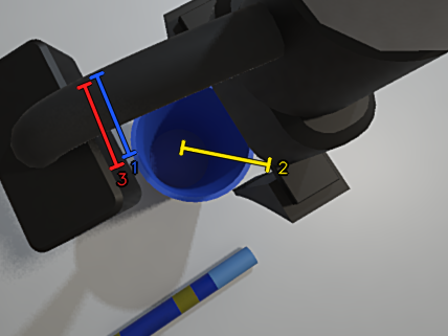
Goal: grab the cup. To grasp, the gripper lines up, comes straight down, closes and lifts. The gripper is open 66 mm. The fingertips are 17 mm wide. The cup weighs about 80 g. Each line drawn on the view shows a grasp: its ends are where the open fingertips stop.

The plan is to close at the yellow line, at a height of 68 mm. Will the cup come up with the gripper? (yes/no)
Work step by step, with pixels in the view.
Open fingertips: (182, 147) and (268, 164)
Way in: clear.
The fingers overlap it by 32 mm from their tips.
Width at the pads: 5 mm
Once gripped, the pads press on it about 10° from head-on.
Weight: about 80 g
Center of mass: (184, 150), 39 mm horizontally from the middle of where it's gripped
The pads can hold that.
Answer: yes
